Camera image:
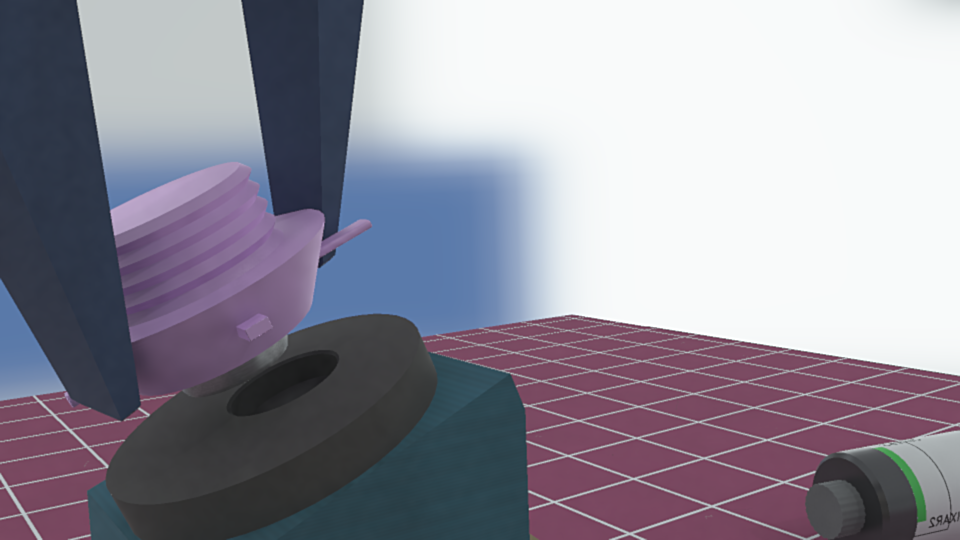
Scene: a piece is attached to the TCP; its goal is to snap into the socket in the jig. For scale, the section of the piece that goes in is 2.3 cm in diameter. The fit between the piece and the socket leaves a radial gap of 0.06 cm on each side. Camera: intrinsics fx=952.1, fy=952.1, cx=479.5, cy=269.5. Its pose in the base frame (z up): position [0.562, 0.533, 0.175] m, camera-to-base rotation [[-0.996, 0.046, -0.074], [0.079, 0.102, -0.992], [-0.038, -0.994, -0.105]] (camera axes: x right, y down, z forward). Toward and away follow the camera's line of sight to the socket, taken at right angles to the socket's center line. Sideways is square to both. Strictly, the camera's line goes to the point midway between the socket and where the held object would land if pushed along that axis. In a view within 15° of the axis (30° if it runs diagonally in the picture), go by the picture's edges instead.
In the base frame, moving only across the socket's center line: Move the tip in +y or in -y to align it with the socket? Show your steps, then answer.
Move right ≈ 6.7 mm, along [-0.90, -0.22, 0.38]
Move away from the camera ≈ 3.8 mm, along [0.28, -0.96, 0.10]
y: 6.7 × -0.22 + 3.8 × -0.96 = -5.1 mm
Answer: -y
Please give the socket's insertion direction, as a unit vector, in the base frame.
[-0.34, -0.19, -0.92]
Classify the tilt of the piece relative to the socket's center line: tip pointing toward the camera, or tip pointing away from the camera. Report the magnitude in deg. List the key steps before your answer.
Tip at (237, 365)
30 mm back along its center line: (165, 234)
If it were straight, that would be at (168, 232)
The difference has a component of 0.3 px toward the camera
At about 0.82 px/mm, that's 0.3 / 0.82 = 0.4 mm
Its tail end leans asin(0.4 / 30) = 1° that way, so its tip points away from the camera
Answer: Away, 1°
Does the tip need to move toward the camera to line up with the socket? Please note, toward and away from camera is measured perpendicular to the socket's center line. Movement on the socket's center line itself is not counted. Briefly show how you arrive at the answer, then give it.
Tip at (237, 365), socket at (283, 381)
Gap along the axis ≈ 8.8 mm
Pushed straight in, it lands at (256, 402)
Its miss has a component of 6.2 px toward the camera
Scale that way ≈ 1.63 px/mm
Offset = 6.2 / 1.63 = 3.8 mm
Answer: No
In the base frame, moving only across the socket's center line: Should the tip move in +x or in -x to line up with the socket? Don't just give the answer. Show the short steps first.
Move right ≈ 6.7 mm, along [-0.90, -0.22, 0.38]
Move away from the camera ≈ 3.8 mm, along [0.28, -0.96, 0.10]
x: 6.7 × -0.9 + 3.8 × 0.28 = -5.0 mm
Answer: -x
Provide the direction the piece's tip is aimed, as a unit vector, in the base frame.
[-0.35, -0.21, -0.91]
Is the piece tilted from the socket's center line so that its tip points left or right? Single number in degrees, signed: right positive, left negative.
1
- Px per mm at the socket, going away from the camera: 1.6
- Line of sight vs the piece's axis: 72°
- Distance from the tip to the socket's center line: 7.7 mm
